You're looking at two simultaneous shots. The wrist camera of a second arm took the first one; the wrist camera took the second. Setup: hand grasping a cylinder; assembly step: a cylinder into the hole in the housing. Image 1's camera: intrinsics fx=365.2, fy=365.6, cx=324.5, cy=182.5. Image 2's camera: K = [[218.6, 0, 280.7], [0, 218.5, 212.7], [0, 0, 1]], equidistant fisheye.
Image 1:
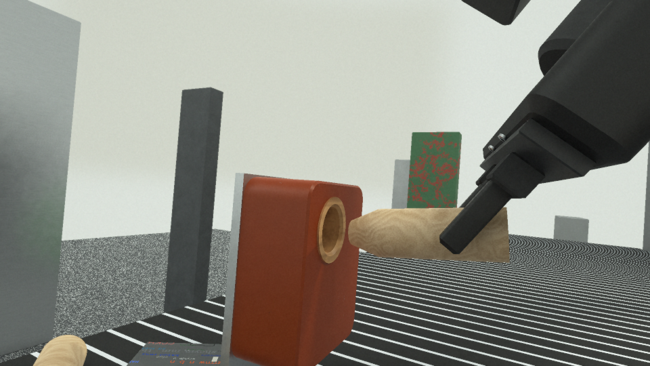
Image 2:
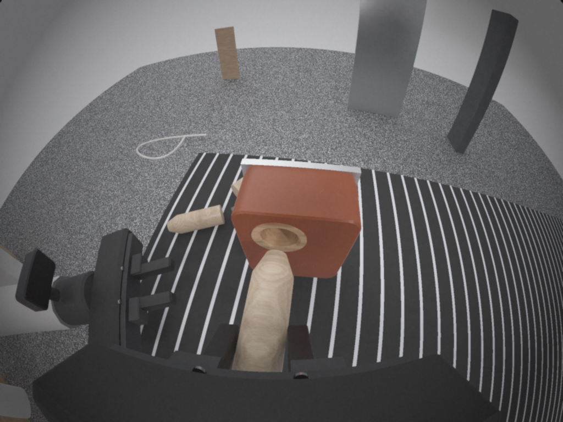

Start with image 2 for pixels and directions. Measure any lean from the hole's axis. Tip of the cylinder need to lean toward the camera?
Yes
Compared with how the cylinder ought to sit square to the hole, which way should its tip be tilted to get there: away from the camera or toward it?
Toward it
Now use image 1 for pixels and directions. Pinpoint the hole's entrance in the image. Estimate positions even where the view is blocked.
(333, 229)
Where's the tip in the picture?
(352, 232)
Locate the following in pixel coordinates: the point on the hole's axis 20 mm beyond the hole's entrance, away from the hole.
(367, 234)
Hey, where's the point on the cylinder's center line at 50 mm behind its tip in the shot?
(449, 233)
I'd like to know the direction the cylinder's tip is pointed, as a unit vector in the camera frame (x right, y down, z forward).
[-0.90, 0.04, 0.42]
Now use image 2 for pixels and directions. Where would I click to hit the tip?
(276, 255)
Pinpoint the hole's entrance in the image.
(278, 239)
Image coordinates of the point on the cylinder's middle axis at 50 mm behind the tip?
(263, 334)
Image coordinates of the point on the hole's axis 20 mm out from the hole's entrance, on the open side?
(274, 267)
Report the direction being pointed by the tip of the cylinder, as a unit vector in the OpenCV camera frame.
[0.13, -0.75, 0.65]
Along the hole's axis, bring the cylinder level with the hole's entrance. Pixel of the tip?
(278, 239)
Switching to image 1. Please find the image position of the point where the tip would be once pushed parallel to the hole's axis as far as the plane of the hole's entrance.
(333, 230)
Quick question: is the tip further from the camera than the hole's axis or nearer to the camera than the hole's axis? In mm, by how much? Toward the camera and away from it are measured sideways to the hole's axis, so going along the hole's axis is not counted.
0.0 mm
